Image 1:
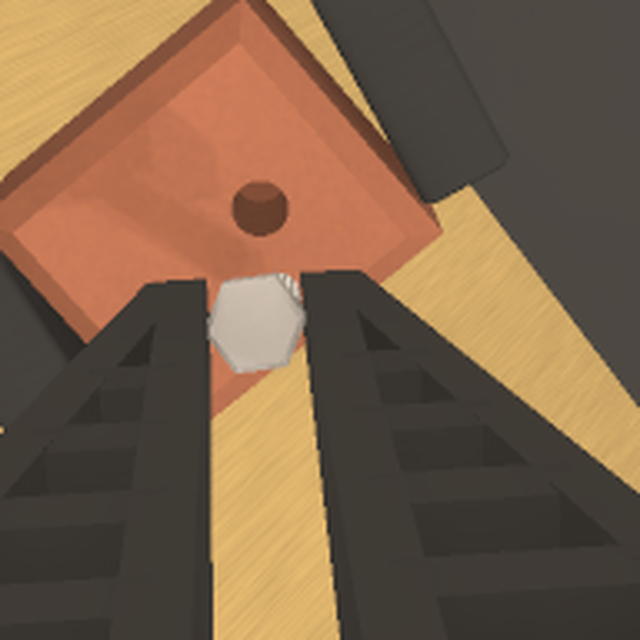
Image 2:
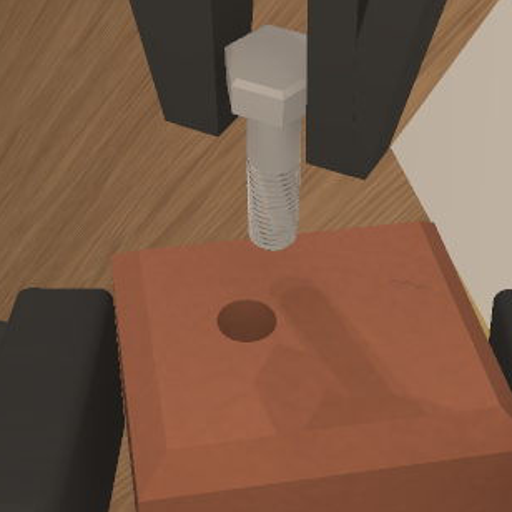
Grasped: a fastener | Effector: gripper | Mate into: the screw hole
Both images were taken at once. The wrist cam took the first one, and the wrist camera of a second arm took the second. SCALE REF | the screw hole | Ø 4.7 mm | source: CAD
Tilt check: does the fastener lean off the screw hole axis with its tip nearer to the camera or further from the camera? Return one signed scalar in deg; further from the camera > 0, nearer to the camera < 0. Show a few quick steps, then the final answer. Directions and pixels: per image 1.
If it were straight, the fastener would be seen about 18° from end-on
It's seen about 7° from end-on
Its rear end leans 18 - 7 = 11° nearer to the camera, so its tip points further from the camera
=> +11
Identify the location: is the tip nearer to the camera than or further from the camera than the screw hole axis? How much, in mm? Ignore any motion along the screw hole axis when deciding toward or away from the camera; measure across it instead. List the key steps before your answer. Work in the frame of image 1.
Image 1: tip at [276, 296], screw hole at [260, 208]
Image 2: tip at [273, 231], screw hole at [246, 320]
Let g be the gap along the axis, d the offset away from image 1's camera, and s the offset to the right in image 1
s ≈ 1.1 mm
In image 1 it looks 7.0 mm out along the axis: 0.25 g + 0.97 d - 0.02 s = 7.0
In image 2 it looks 7.0 mm out along the axis: 0.71 g + 0.62 d + 0.34 s = 7.0
Solving: g = 3.9 mm, d = 6.2 mm
=> Further, 6.2 mm
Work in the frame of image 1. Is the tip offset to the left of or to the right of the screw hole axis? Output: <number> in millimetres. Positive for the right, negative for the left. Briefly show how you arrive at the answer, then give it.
Tip at [276, 296], screw hole at [260, 208]
Gap along the axis ≈ 3.9 mm
Pushed straight in, it lands at [276, 282]
Its miss has a component of 14.1 px to the right
Scale that way ≈ 12.32 px/mm
Offset = 14.1 / 12.32 = 1.1 mm
=> +1.1
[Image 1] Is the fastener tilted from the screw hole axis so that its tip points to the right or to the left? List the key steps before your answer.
Tip at [276, 296]
10 mm back along its center line: [265, 310]
If it were straight, that would be at [278, 338]
The difference has a component of 11.7 px to the left
At about 13.58 px/mm, that's 11.7 / 13.58 = 0.9 mm
Its rear end leans asin(0.9 / 10) = 5° that way, so its tip points to the right
=> Right
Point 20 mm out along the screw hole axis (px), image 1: [260, 281]
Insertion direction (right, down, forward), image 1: [0.00, -0.20, 0.98]
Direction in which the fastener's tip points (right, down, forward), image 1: [0.09, 0.00, 1.00]
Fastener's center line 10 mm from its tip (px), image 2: [273, 149]
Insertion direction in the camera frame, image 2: [-0.02, 0.77, 0.64]
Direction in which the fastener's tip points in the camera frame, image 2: [0.00, 0.61, 0.79]
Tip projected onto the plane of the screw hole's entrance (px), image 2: [271, 268]
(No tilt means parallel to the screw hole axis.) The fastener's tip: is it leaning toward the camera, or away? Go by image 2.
away
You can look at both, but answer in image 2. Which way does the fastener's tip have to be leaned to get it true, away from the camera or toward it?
Toward
